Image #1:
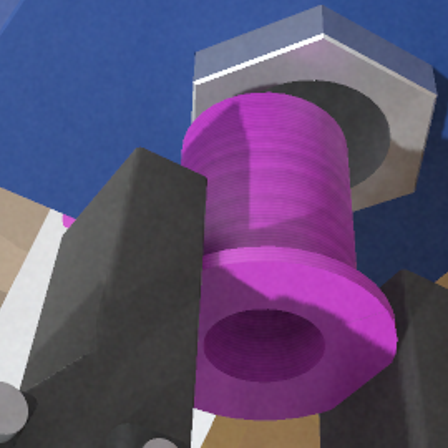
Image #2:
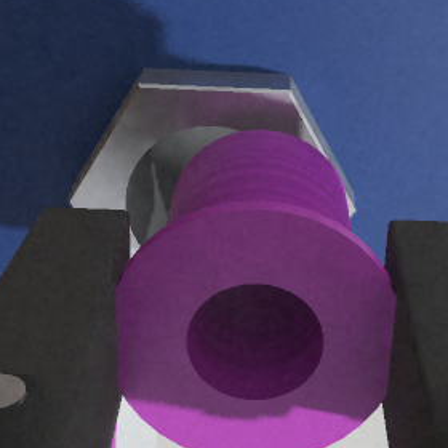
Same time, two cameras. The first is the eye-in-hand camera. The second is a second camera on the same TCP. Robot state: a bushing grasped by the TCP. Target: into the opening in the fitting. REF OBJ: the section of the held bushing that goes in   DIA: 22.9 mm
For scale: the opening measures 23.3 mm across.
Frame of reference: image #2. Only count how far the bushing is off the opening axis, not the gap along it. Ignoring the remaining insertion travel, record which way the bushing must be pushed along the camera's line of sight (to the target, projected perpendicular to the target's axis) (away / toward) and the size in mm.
Away, 2.1 mm
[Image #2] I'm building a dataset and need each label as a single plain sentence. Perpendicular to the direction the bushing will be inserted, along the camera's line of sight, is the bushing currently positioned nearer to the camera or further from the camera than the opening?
It is positioned nearer to the camera.
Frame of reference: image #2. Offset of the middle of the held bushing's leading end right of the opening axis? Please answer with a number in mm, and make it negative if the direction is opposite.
6.3
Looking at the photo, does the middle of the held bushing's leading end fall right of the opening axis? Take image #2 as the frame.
Yes
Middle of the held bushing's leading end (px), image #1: [264, 153]
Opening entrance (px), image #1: [309, 141]
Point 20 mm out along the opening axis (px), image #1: [313, 250]
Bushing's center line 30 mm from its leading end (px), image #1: [264, 335]
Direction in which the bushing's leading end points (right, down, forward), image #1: [0.00, -0.64, 0.77]
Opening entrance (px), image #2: [212, 206]
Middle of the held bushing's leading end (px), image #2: [260, 211]
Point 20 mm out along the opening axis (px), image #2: [202, 279]
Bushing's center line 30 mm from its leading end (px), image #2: [255, 335]
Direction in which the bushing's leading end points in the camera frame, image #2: [-0.03, -0.43, 0.90]
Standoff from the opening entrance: 4.7 mm
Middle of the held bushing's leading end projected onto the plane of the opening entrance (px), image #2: [260, 196]
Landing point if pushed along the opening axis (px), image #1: [264, 130]
